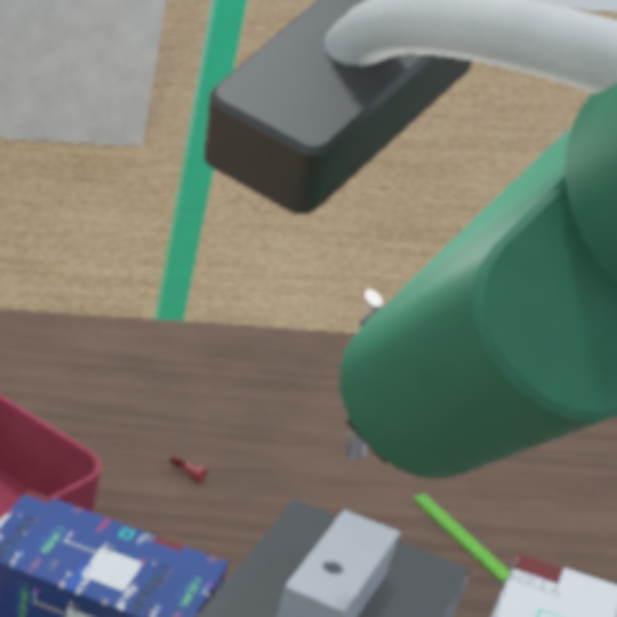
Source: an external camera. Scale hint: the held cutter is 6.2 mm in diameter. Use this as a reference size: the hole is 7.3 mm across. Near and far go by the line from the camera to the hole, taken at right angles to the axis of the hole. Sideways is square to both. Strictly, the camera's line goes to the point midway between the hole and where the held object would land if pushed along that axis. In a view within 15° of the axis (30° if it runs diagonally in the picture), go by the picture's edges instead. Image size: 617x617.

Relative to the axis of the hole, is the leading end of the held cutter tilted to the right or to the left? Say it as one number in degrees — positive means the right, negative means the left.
6
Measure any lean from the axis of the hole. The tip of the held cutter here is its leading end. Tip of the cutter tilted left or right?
Right
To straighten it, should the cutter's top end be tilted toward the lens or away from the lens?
Away from the lens, 21 degrees.
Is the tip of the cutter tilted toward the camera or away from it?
away
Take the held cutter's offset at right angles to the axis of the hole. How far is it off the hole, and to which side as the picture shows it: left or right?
3.9 mm to the left
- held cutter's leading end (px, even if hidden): [355, 454]
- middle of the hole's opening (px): [333, 567]
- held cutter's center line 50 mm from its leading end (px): [367, 353]
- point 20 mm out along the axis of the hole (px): [347, 522]
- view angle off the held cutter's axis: 37°
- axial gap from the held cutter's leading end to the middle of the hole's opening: 45.5 mm
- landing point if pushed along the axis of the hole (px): [322, 560]
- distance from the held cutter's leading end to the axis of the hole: 4.6 mm
